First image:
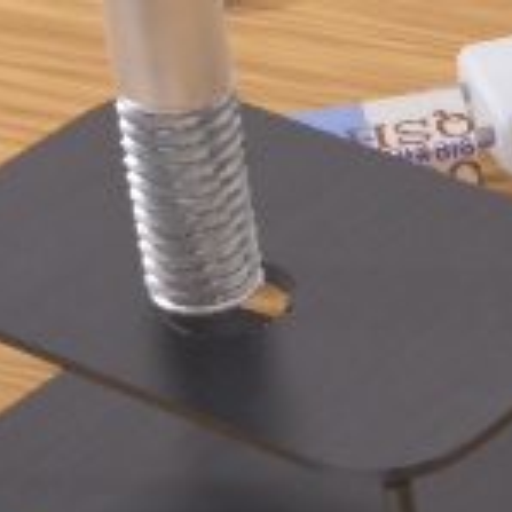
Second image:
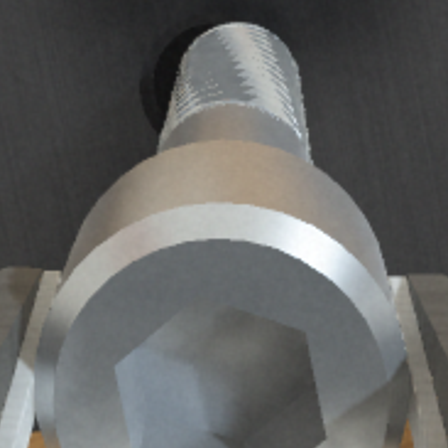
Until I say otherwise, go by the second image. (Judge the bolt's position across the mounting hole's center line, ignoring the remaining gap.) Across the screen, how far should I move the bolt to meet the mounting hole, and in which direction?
4 mm to the left
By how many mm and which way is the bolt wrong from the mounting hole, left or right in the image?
4 mm right
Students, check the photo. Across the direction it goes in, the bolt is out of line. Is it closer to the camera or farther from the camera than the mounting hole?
Closer
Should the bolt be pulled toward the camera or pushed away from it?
pushed
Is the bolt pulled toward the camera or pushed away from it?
pulled
